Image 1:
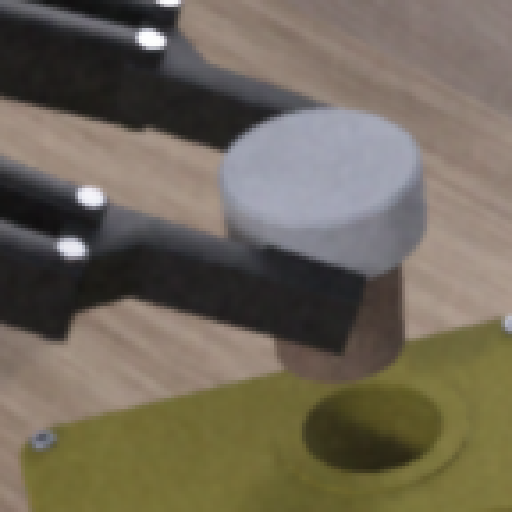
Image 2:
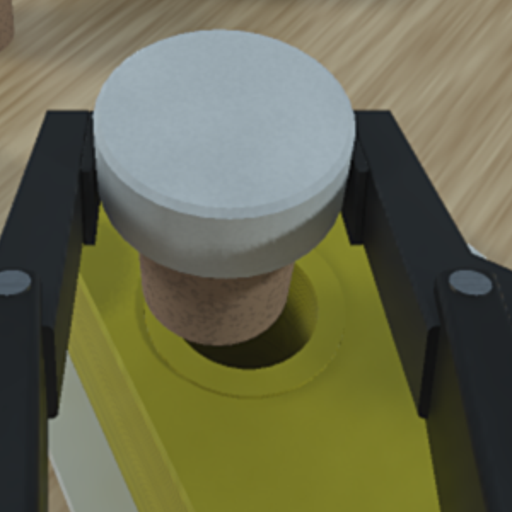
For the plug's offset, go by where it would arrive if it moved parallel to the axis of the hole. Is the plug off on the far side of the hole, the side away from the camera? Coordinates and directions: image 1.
Yes
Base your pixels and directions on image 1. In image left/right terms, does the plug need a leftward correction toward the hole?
No
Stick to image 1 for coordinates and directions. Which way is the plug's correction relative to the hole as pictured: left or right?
Right
